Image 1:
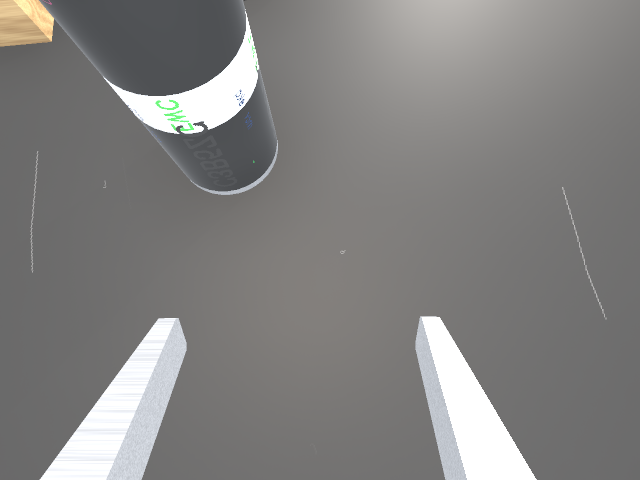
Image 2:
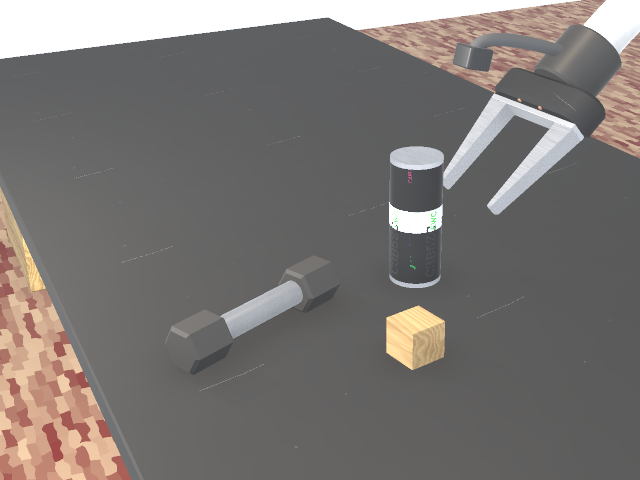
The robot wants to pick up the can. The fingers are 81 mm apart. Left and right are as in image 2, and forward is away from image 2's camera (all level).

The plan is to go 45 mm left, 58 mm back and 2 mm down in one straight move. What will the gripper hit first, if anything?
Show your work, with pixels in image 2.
Path of the gripper's tip: [466, 197] to [430, 221]
Height above the table: 52 mm to 50 mm
Nothing is in the way.
Answer: Nothing
